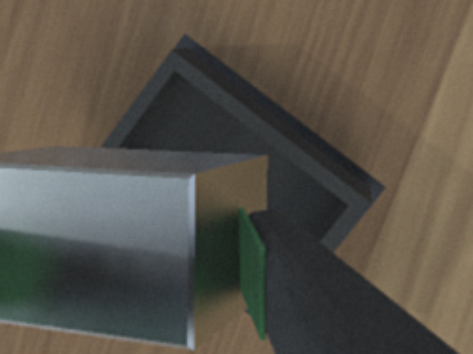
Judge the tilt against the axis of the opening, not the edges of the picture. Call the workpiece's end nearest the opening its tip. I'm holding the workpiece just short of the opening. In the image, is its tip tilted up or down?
Down
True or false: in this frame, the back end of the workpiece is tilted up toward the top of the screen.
True
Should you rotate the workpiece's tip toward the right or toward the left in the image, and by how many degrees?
Toward the left, 9.9°
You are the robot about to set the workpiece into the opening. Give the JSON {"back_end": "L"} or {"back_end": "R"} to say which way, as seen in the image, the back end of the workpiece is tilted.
{"back_end": "L"}
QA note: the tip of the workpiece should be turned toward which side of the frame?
Left
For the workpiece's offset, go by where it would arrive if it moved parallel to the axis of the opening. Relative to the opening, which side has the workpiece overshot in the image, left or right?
Left
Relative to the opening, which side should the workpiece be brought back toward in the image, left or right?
Right
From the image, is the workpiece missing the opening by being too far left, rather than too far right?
Yes
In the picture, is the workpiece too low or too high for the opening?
It's too high in the picture.
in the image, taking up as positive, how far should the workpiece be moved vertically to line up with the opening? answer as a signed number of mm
-2.5 mm
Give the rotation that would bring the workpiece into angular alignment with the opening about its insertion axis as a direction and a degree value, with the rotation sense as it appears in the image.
clockwise 37.4 deg
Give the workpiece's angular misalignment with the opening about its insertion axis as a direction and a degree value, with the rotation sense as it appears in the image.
anticlockwise 37.4 deg
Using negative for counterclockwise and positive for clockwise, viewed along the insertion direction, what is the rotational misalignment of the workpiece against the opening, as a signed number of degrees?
-37.4°
